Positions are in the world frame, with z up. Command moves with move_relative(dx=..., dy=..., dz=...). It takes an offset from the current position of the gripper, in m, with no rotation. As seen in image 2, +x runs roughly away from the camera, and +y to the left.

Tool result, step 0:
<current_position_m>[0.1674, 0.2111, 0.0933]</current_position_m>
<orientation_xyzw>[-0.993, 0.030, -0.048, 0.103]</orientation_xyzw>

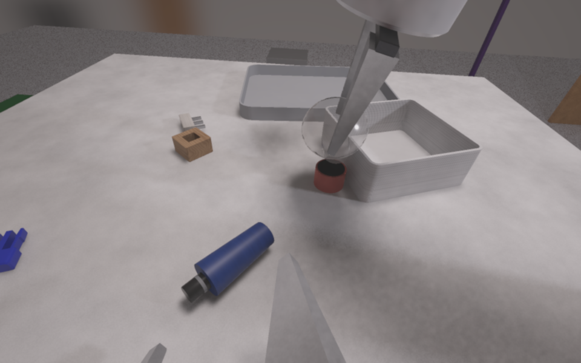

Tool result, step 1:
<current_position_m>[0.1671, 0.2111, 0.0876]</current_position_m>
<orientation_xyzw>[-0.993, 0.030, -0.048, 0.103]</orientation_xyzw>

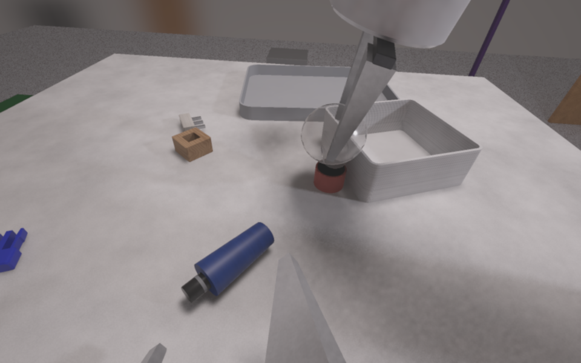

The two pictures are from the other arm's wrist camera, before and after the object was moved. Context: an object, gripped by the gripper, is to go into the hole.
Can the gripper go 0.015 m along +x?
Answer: move_relative(dx=0.0150, dy=0.0000, dz=0.0000)
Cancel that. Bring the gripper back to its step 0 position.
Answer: move_relative(dx=0.0003, dy=0.0000, dz=0.0057)
